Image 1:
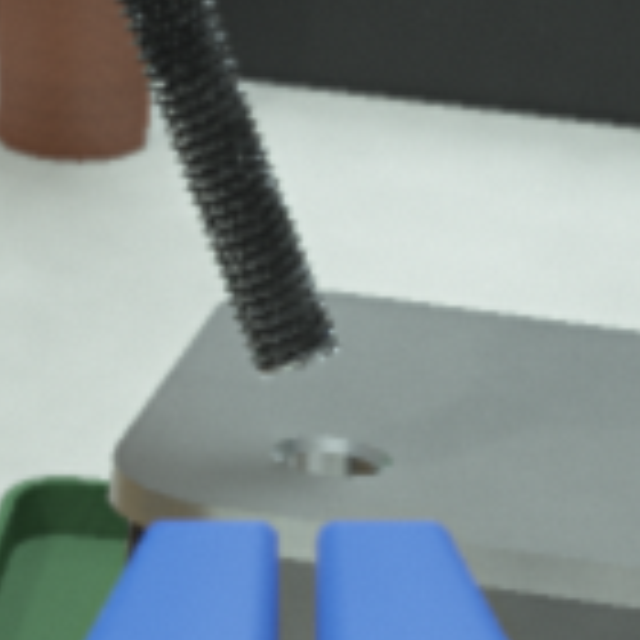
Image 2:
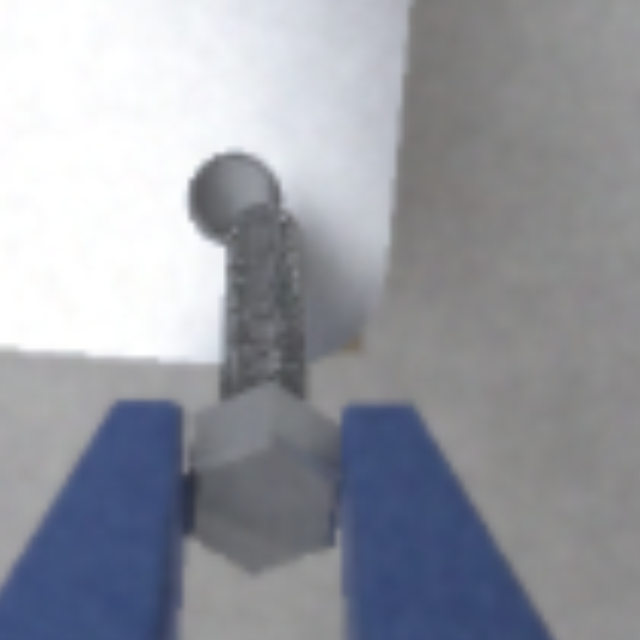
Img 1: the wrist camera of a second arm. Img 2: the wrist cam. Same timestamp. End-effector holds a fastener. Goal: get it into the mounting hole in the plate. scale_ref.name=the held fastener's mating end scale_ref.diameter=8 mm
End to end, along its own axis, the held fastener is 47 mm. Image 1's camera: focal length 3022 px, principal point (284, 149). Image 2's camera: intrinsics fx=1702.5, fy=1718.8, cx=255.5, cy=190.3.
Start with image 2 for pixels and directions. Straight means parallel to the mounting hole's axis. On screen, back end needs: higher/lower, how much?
Higher, 26°

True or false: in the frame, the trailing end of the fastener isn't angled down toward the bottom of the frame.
False

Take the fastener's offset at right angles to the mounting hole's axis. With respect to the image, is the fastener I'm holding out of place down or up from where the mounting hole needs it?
down

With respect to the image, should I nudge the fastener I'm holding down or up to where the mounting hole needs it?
up

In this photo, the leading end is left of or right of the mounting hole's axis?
Right

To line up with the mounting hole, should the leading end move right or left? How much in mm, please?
3 mm left

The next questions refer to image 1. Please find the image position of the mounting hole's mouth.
(331, 456)

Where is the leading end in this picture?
(299, 359)

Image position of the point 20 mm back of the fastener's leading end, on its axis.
(216, 141)

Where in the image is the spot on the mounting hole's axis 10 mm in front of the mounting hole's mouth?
(343, 345)

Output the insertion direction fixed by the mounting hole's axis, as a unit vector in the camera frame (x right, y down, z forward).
[-0.09, 0.97, 0.21]

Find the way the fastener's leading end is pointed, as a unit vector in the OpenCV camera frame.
[0.35, 0.93, 0.15]

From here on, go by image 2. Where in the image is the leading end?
(264, 235)

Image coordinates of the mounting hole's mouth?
(234, 199)

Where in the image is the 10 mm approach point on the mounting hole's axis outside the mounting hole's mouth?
(234, 201)

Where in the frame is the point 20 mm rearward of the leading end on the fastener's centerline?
(263, 334)

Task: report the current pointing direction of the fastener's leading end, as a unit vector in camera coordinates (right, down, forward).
[0.01, -0.44, 0.90]

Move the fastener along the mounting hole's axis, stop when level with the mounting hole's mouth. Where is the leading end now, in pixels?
(262, 232)

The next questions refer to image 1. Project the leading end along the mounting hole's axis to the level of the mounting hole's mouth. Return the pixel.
(288, 462)
